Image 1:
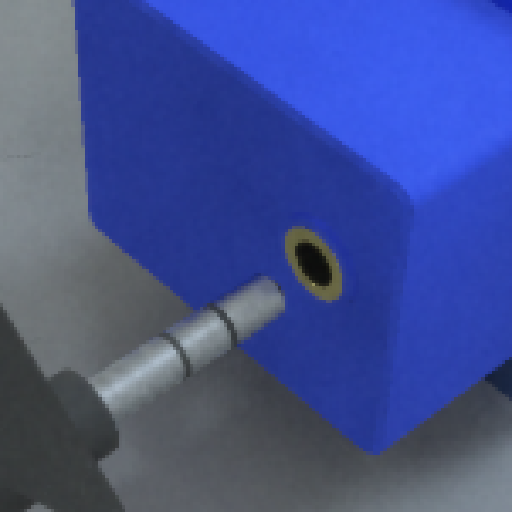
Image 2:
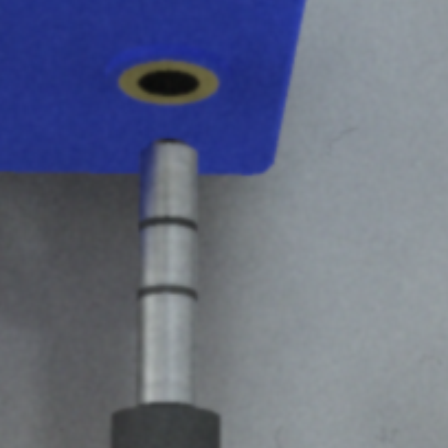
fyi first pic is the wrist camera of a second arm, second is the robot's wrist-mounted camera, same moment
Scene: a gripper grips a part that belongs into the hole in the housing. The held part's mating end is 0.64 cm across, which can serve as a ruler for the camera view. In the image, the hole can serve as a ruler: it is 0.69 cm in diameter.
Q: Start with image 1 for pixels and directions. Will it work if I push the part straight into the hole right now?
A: Yes. It's lined up and straight, so guide it straight in.
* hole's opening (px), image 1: [313, 263]
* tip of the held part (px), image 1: [273, 291]
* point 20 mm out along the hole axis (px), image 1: [196, 339]
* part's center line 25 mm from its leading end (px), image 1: [120, 389]
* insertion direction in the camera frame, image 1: [0.73, -0.50, 0.46]
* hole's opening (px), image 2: [168, 83]
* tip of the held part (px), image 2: [168, 146]
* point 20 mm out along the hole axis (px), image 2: [166, 259]
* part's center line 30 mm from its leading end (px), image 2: [165, 416]
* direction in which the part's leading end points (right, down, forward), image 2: [0.01, -0.99, 0.15]
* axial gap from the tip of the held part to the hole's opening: 7.2 mm
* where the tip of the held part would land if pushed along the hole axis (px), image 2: [169, 84]
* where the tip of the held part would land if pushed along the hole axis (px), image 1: [314, 265]
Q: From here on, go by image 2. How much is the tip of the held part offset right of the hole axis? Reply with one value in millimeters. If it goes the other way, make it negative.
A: 0.1
